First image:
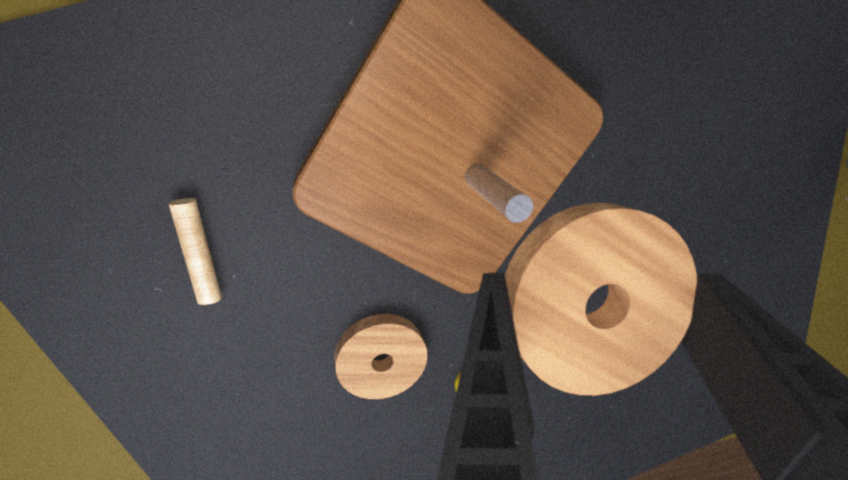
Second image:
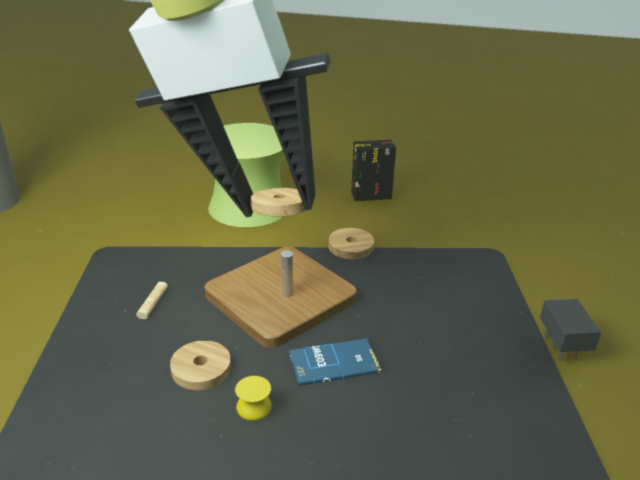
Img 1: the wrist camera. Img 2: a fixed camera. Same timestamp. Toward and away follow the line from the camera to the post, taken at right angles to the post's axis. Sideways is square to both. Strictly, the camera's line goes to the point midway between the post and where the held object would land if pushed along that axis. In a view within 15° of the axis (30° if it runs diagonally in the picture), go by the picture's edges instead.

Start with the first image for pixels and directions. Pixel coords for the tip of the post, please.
[519, 208]
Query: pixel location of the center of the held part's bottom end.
[587, 293]
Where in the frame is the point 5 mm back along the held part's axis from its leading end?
[600, 301]
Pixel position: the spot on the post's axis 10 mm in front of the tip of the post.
[534, 220]
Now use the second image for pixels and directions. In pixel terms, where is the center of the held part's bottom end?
[280, 207]
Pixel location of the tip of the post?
[286, 253]
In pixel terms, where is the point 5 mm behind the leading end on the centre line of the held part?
[280, 200]
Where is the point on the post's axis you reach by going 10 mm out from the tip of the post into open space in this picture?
[286, 242]
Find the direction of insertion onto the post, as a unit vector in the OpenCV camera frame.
[-0.01, 0.84, 0.54]
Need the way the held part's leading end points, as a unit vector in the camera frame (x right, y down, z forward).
[0.02, 0.93, 0.37]
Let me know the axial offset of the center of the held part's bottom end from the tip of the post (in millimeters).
42
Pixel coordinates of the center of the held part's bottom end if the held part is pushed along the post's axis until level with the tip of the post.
[281, 256]
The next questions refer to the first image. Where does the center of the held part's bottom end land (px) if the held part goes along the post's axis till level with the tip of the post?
[509, 223]
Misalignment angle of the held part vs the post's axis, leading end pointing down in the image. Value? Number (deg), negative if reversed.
5
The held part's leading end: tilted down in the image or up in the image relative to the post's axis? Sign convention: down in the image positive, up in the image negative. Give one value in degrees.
5
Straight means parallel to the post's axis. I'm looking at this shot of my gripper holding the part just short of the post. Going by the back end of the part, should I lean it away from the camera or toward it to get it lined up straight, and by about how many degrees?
Away from the camera, 10°
